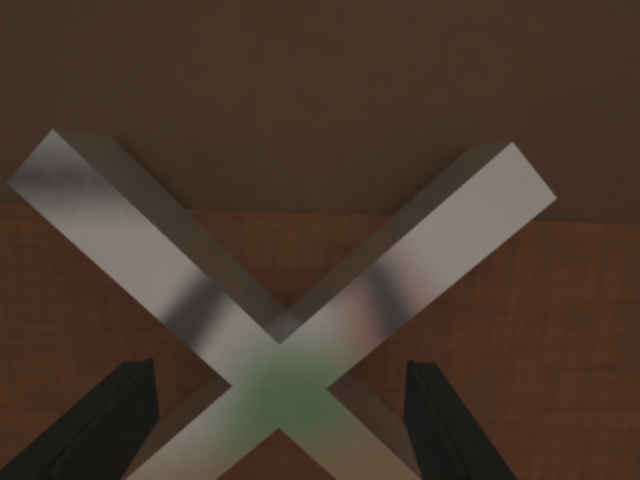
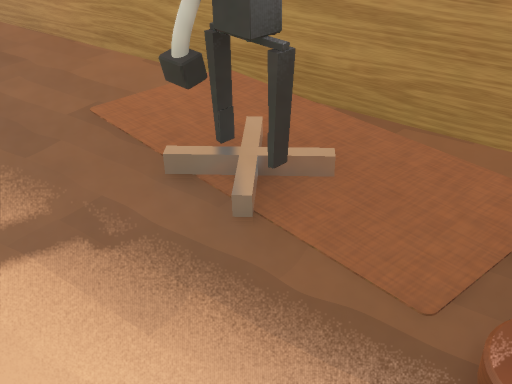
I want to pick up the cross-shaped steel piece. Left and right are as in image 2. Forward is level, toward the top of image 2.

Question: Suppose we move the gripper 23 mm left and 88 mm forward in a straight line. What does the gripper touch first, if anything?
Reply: The cross-shaped steel piece
